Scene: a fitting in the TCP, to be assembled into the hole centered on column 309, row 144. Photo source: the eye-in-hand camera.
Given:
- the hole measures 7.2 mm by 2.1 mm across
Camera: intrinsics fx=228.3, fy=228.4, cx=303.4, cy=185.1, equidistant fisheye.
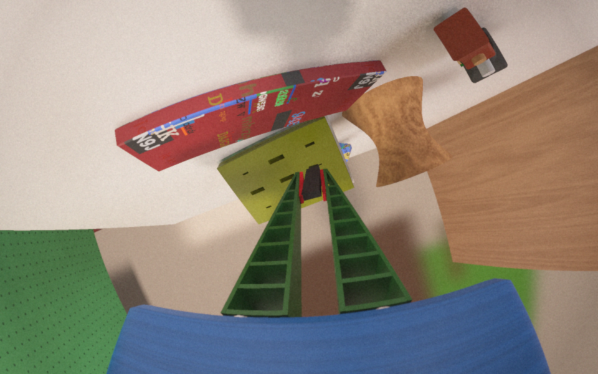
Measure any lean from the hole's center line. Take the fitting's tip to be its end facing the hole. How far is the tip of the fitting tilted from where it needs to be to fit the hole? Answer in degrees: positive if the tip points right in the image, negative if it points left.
+7°
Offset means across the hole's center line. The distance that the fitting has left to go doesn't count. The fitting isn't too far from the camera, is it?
Yes, it is.
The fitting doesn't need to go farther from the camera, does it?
No, it doesn't.
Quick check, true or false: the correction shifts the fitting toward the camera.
True
